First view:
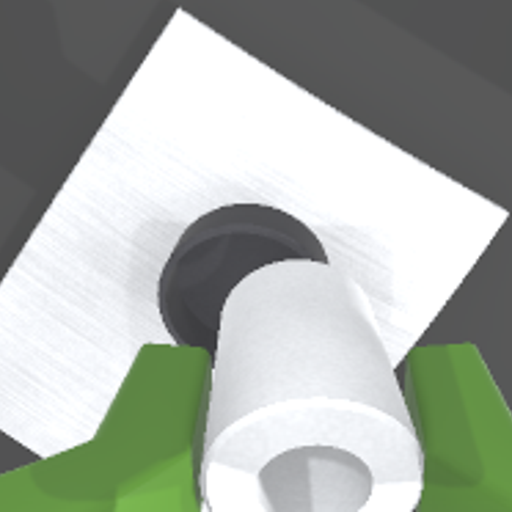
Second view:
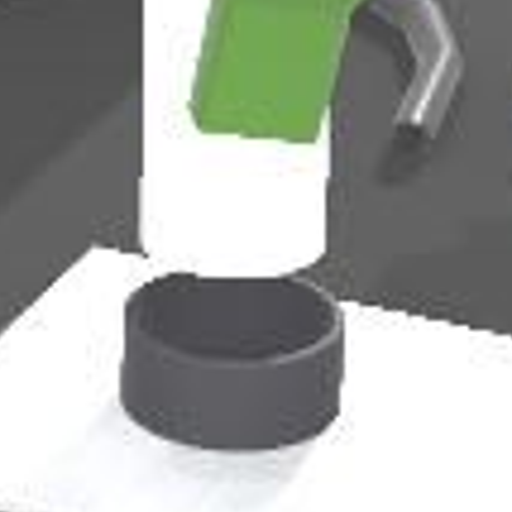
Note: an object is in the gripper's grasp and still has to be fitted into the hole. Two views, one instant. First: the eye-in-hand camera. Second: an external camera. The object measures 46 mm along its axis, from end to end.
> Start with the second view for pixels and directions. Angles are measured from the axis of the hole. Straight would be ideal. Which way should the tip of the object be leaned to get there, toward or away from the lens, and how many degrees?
Away from the lens, 3°

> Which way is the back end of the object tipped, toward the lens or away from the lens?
Away from the lens

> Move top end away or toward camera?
toward

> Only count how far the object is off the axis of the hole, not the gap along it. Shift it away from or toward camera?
Toward

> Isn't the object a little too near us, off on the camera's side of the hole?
No
